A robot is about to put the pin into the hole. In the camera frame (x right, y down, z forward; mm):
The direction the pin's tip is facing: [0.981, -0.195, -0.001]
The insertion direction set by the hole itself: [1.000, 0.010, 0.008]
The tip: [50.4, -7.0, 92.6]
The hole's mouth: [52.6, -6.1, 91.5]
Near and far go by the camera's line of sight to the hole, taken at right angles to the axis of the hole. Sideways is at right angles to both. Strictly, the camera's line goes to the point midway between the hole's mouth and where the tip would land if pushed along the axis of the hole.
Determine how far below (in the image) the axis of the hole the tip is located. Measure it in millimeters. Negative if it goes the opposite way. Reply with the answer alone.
-0.8
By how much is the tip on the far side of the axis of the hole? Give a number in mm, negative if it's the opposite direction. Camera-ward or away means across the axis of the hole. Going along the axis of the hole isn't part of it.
1.1
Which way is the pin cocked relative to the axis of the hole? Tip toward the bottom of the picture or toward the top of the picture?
Up
